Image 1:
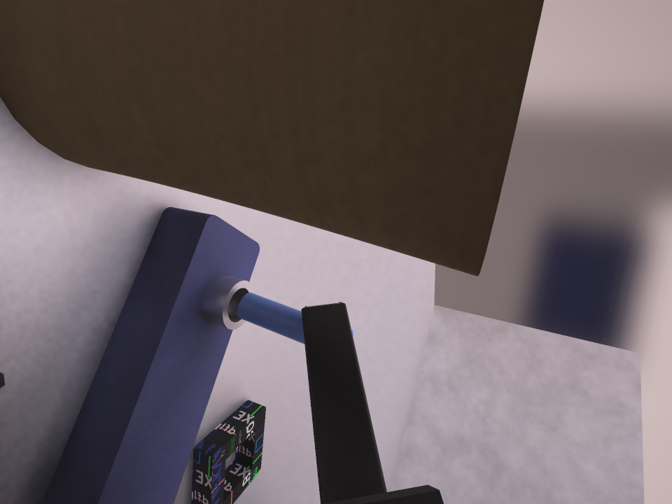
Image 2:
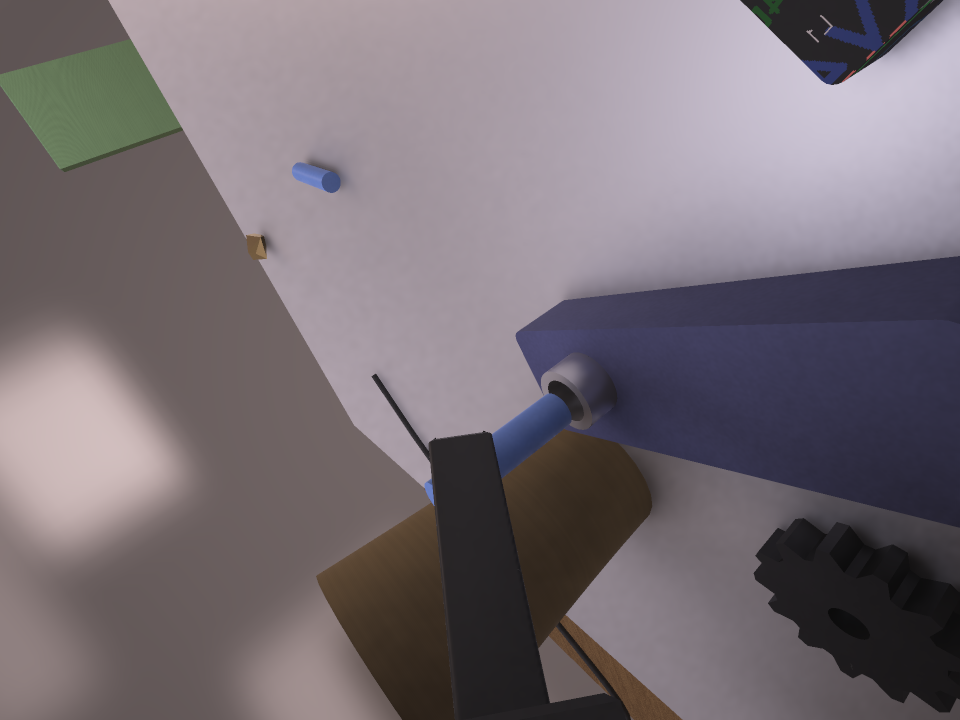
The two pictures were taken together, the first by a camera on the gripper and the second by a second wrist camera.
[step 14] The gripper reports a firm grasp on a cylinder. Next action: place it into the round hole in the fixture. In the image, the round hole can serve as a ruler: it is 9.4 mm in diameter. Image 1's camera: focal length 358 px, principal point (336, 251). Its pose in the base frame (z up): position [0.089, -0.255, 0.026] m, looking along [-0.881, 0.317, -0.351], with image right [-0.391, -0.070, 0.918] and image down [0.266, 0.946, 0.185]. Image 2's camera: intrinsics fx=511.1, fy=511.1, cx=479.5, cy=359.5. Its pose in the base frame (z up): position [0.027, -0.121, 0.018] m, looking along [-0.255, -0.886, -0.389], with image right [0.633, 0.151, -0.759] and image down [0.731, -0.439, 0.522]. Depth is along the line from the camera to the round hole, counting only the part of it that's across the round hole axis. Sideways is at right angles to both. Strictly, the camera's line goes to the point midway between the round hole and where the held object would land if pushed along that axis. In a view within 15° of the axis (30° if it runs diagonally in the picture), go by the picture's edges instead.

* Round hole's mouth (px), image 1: (239, 305)
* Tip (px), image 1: (246, 305)
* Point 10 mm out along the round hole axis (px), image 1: (271, 314)
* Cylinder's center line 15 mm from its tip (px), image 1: (295, 324)
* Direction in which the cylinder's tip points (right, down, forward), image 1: [-0.91, -0.27, 0.31]
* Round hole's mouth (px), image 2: (565, 401)
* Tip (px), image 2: (557, 409)
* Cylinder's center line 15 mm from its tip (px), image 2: (500, 452)
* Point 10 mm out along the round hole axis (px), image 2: (528, 430)
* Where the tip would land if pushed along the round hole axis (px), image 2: (565, 403)
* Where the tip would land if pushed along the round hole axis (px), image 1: (238, 303)
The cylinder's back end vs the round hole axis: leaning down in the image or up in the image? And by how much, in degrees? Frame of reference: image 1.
Down, 4°
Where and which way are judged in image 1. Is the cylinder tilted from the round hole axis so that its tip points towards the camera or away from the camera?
Towards
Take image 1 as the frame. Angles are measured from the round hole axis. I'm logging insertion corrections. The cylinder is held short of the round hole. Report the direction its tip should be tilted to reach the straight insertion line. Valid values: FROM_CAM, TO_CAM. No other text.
FROM_CAM
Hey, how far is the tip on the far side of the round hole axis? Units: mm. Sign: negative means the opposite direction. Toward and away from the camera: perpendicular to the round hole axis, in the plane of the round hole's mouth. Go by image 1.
-0.5
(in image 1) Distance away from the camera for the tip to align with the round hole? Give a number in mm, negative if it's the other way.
0.5
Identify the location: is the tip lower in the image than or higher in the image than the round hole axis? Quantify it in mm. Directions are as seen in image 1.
Higher, 0.3 mm
